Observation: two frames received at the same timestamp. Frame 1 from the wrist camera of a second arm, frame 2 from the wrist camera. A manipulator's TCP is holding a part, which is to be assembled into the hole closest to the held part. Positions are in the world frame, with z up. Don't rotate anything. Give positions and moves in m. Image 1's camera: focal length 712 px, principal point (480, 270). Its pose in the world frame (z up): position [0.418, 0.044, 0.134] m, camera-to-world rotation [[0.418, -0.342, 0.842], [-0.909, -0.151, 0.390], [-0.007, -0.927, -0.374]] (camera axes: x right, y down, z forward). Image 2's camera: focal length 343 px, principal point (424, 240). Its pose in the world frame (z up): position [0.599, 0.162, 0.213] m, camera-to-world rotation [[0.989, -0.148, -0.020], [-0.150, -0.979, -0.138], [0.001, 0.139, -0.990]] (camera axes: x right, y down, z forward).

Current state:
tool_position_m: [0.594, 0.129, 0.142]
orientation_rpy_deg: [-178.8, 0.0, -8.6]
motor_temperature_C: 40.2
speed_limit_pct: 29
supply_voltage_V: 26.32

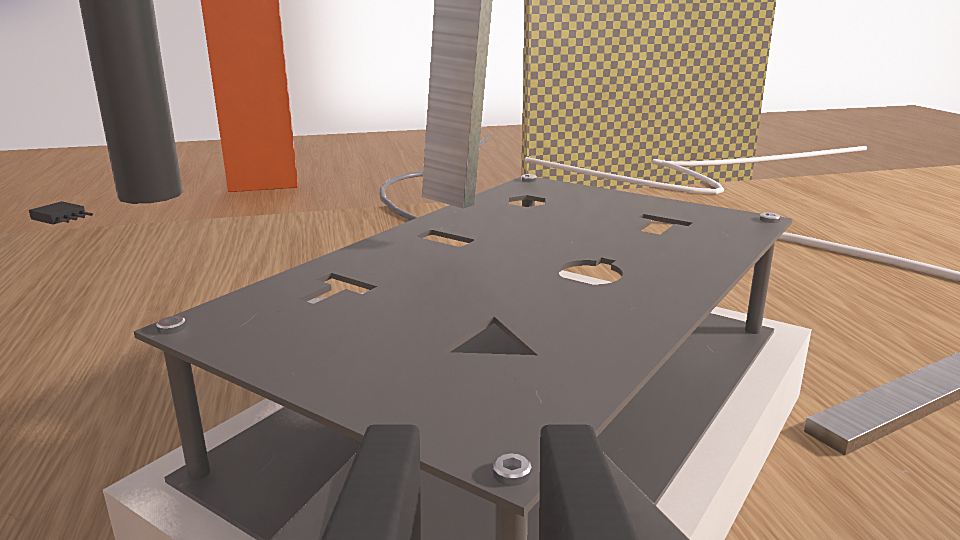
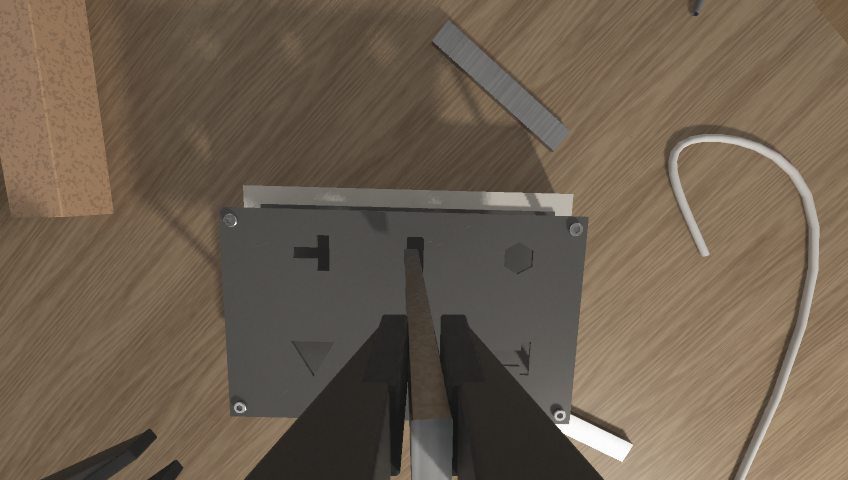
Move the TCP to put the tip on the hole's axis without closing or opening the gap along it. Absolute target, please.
[0.596, 0.131, 0.142]

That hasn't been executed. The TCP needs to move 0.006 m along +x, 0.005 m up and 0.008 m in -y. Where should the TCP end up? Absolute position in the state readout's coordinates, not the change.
[0.600, 0.121, 0.147]
